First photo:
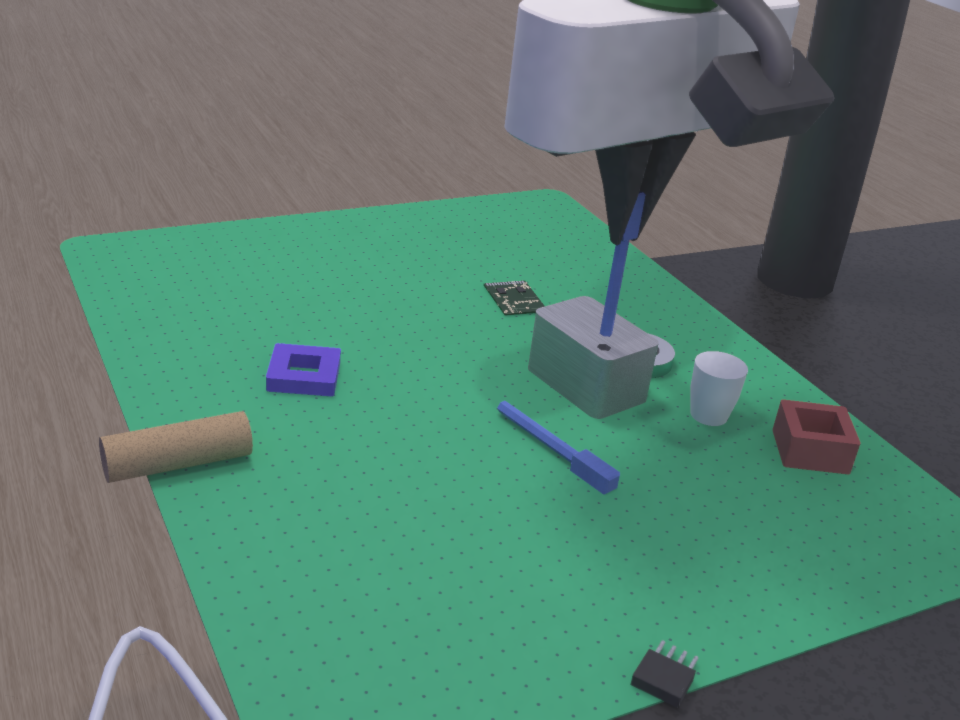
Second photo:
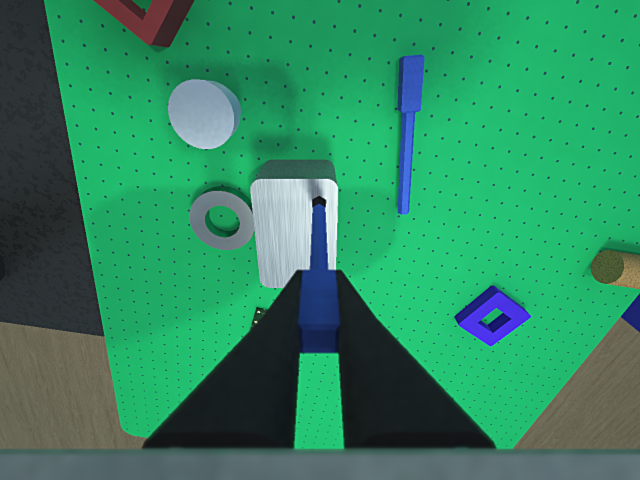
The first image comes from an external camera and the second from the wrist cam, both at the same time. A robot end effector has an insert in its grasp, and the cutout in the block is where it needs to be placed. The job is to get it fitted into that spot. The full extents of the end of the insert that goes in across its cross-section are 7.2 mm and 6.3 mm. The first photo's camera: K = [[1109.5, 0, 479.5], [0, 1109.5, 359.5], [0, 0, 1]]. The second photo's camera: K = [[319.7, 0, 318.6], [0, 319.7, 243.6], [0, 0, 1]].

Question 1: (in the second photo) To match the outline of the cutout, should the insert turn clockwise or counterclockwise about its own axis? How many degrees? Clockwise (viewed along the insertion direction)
0 degrees
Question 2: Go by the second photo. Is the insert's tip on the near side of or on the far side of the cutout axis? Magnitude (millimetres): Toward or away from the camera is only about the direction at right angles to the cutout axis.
Far side, 0.5 mm
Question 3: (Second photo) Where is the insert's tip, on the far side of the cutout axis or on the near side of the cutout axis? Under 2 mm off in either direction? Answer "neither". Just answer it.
neither
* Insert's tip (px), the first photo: [605, 334]
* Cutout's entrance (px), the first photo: [604, 347]
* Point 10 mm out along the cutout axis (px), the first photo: [606, 331]
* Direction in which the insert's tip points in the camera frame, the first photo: [-0.10, 0.85, 0.51]
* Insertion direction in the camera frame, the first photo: [-0.10, 0.85, 0.51]
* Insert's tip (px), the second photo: [319, 210]
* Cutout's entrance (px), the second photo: [319, 203]
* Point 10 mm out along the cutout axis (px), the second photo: [319, 211]
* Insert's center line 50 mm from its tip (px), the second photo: [319, 265]
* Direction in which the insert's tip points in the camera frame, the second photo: [0.00, -0.47, 0.88]
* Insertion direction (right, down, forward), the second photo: [0.00, -0.47, 0.88]
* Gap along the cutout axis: 8.4 mm
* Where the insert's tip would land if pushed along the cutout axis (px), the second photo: [319, 204]
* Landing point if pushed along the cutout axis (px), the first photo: [603, 346]
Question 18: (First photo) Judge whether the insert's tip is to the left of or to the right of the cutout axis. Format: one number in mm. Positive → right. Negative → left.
-0.3
